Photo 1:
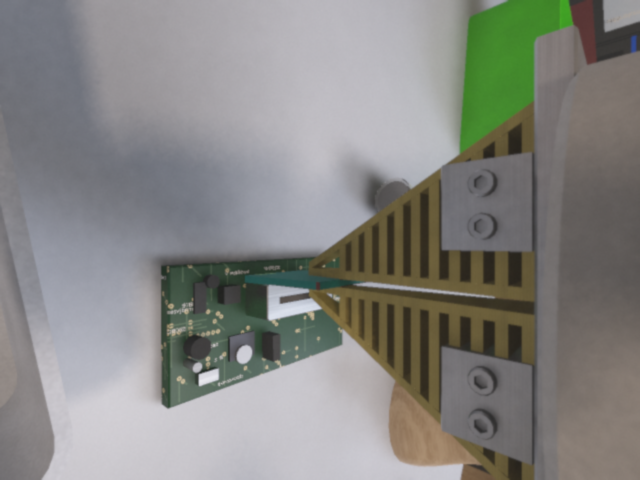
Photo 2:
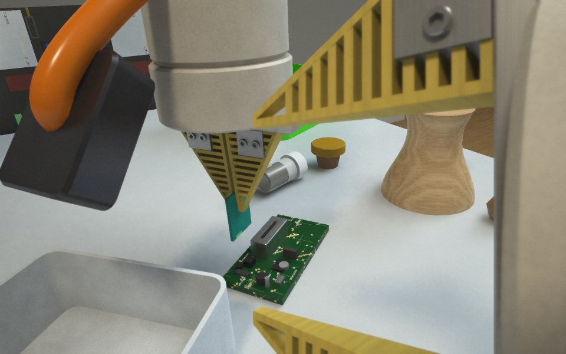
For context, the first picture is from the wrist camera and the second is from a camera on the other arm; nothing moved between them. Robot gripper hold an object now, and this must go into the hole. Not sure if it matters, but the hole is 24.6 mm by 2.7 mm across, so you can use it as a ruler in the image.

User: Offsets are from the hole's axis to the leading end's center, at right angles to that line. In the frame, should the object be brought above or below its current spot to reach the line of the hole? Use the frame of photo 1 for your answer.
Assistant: Below
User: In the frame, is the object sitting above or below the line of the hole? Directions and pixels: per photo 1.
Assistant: Above
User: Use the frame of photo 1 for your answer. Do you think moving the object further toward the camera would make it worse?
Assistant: Yes
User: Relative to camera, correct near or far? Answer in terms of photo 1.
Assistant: Far
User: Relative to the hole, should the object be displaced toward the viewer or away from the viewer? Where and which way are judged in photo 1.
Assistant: Away from the viewer
